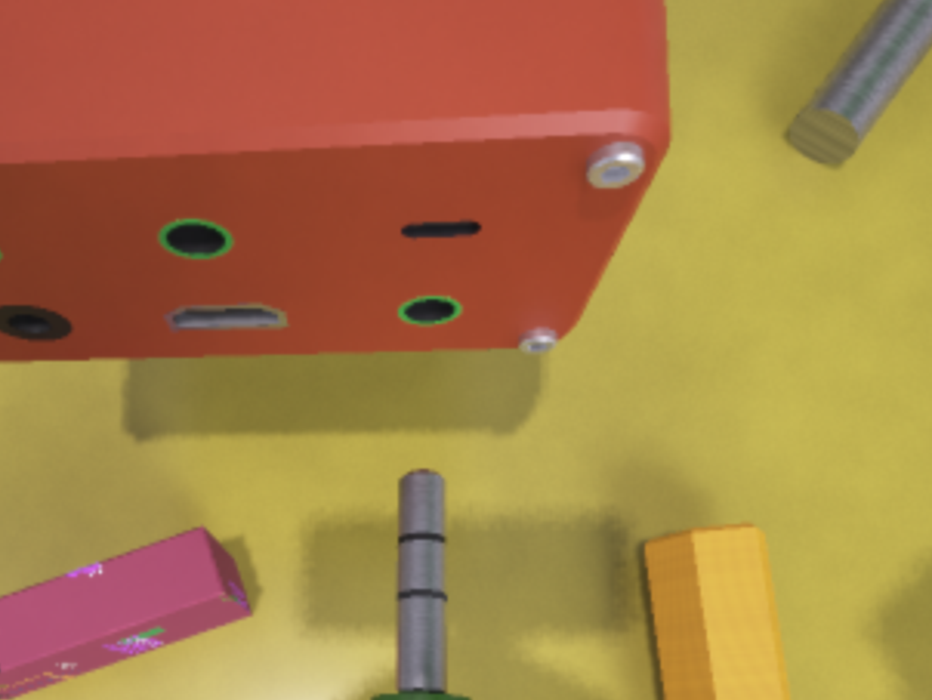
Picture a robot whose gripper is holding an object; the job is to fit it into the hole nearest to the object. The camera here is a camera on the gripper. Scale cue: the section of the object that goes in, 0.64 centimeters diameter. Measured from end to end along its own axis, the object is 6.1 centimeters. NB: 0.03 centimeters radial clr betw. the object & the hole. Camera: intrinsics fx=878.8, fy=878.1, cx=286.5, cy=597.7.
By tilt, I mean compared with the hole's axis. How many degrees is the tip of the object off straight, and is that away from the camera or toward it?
6.2°, away from the camera
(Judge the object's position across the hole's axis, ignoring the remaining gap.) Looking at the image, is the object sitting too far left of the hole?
Yes
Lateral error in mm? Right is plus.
-1 mm
